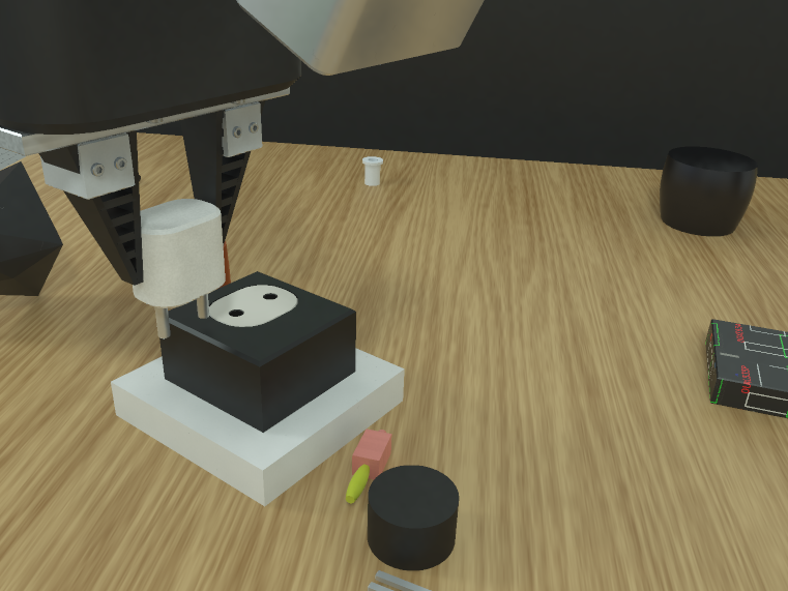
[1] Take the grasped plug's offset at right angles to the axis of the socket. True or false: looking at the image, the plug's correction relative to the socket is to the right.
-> True
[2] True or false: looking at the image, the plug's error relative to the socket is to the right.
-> False
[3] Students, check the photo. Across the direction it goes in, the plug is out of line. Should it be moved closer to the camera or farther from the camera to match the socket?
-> Farther
